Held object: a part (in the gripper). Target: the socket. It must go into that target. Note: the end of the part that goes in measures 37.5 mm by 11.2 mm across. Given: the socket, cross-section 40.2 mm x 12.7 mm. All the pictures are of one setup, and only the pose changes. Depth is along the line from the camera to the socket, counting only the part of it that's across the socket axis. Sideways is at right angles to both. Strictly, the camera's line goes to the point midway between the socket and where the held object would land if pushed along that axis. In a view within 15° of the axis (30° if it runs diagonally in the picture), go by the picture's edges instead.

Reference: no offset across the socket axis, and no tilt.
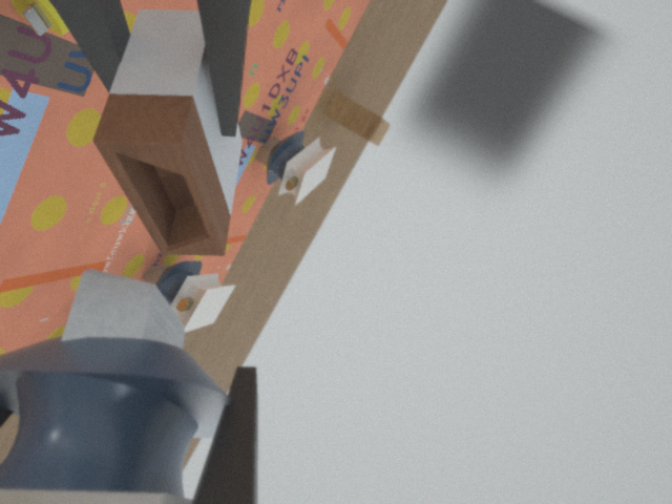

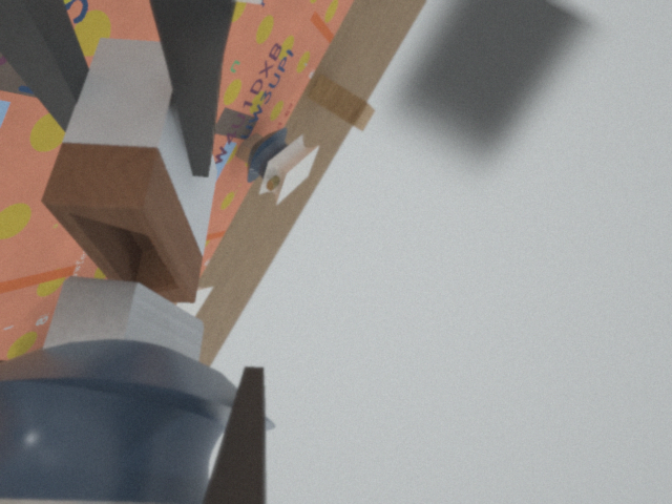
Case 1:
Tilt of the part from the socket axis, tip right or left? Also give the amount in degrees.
0°

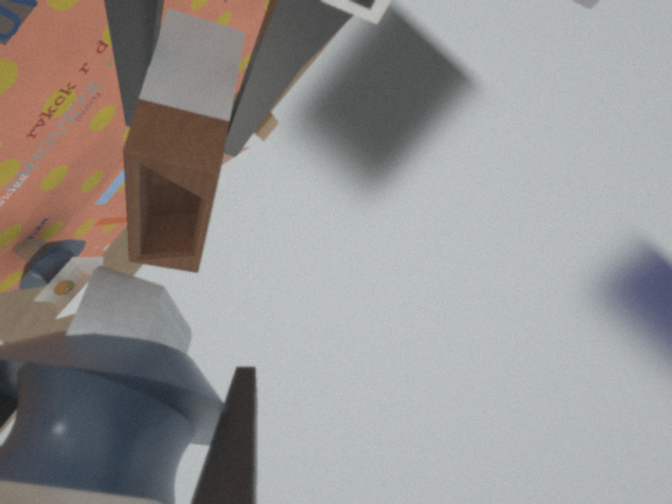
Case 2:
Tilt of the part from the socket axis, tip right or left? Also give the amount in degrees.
Right, 5°
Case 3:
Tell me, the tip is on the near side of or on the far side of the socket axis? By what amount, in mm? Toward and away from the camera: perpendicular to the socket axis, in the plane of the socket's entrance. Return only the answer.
Far side, 3.6 mm

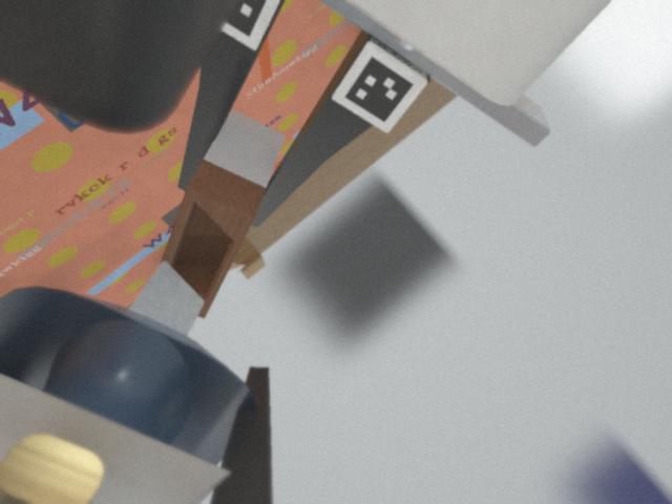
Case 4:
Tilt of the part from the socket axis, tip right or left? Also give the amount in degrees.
Right, 5°
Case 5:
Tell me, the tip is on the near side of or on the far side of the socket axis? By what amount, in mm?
Near side, 9.3 mm

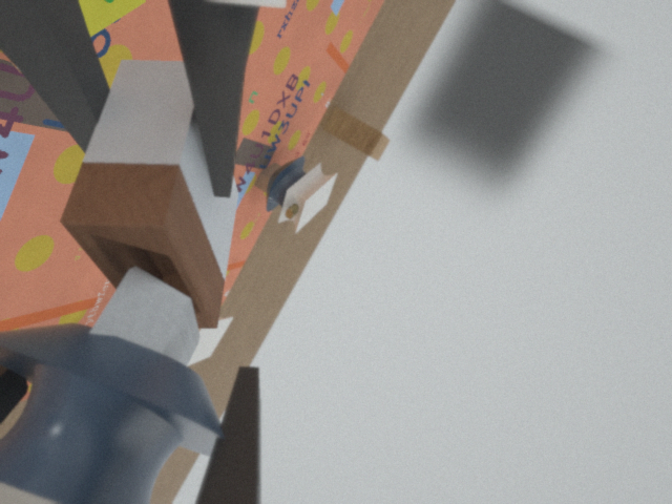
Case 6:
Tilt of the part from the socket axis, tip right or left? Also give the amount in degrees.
Right, 16°
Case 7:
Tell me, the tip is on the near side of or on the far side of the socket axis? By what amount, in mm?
Far side, 3.2 mm

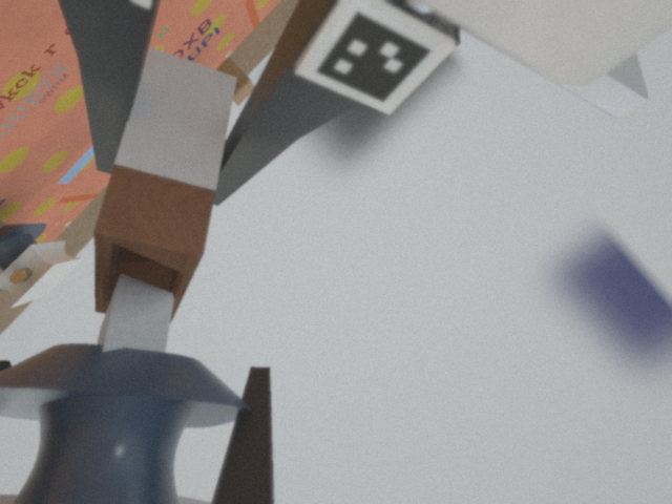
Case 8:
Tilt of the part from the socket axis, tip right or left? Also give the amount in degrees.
Left, 2°
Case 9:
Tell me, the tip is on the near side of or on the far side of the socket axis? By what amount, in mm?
Far side, 3.5 mm

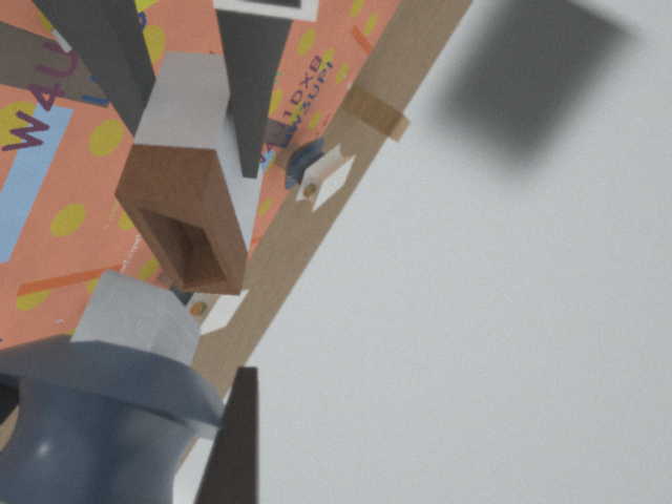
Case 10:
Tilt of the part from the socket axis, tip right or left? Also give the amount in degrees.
Right, 6°
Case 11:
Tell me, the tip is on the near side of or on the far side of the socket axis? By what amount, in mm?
Near side, 5.6 mm

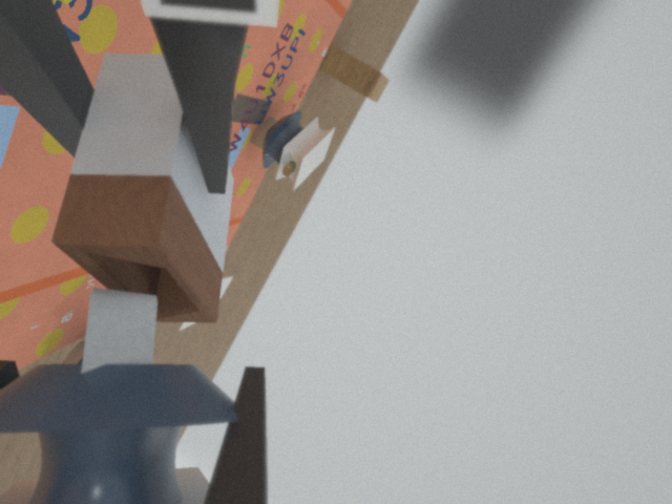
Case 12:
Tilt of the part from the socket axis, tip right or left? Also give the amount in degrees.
Left, 5°
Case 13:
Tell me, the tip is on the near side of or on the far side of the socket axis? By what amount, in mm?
Far side, 1.8 mm
